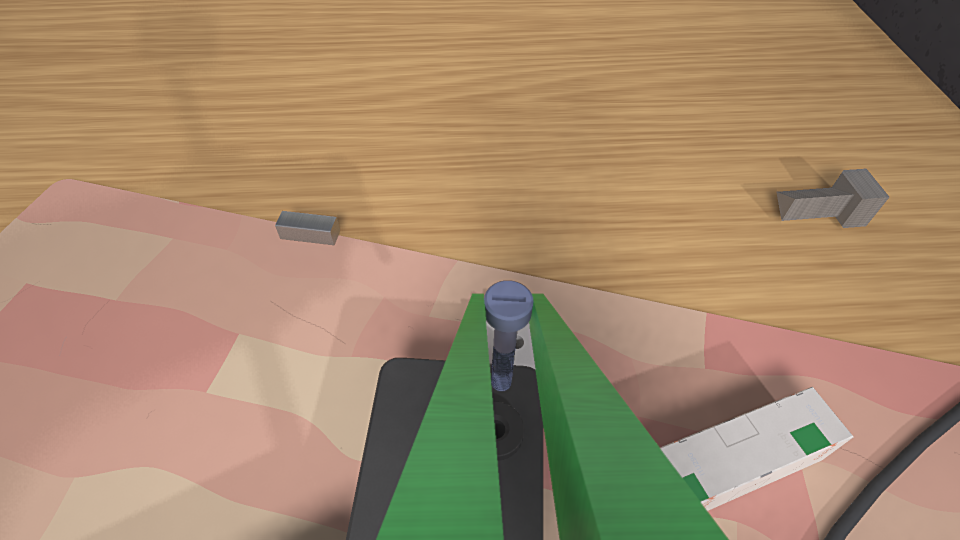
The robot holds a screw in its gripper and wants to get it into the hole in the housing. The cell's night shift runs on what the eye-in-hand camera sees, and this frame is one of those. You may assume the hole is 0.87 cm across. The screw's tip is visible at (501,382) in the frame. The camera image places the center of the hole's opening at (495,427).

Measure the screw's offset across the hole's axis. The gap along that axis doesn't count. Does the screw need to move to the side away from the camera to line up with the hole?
No

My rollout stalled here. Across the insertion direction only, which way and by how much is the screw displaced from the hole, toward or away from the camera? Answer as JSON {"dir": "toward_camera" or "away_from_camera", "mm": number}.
{"dir": "away_from_camera", "mm": 2.7}

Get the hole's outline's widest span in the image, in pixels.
20

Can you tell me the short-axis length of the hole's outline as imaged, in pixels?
19

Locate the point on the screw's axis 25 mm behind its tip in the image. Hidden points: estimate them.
(504,348)

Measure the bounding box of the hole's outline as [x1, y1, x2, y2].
[485, 418, 505, 437]

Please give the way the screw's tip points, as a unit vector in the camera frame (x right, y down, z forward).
[-0.01, 0.62, 0.78]

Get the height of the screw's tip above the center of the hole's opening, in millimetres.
36.9

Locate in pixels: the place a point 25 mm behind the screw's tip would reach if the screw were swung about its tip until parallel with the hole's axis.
(504,348)

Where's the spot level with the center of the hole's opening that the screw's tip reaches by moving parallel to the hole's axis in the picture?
(497,421)
